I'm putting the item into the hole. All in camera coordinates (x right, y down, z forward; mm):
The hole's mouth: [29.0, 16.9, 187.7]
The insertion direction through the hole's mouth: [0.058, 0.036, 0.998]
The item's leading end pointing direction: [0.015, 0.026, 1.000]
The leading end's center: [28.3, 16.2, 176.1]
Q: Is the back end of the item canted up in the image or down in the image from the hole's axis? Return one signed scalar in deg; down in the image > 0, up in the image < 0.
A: +0.6

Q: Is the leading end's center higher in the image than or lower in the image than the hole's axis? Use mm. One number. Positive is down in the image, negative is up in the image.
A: -0.3

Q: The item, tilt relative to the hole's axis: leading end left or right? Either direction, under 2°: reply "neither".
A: left
